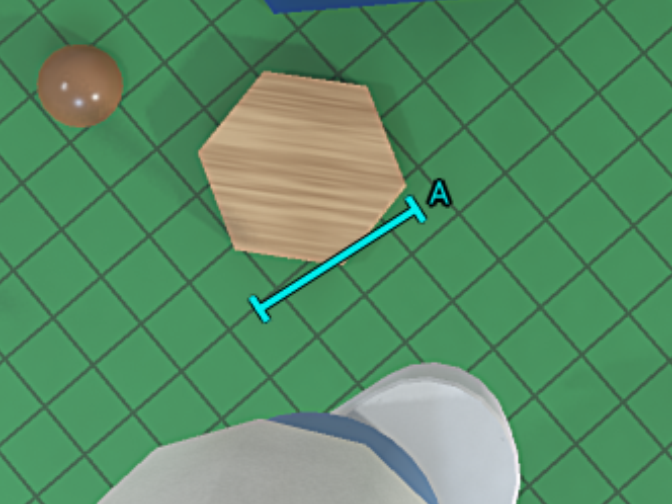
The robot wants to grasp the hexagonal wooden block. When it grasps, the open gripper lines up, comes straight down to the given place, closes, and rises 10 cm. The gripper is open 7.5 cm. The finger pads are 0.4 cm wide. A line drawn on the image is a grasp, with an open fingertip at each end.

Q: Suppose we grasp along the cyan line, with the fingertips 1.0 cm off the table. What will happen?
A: A finger catches its edge, and pushes it aside.
